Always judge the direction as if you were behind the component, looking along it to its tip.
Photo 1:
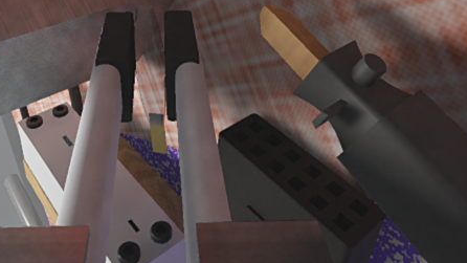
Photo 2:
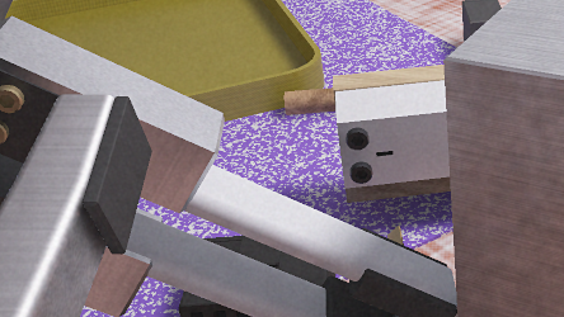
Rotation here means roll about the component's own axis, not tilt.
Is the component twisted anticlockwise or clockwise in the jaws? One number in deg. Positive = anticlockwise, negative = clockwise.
-16
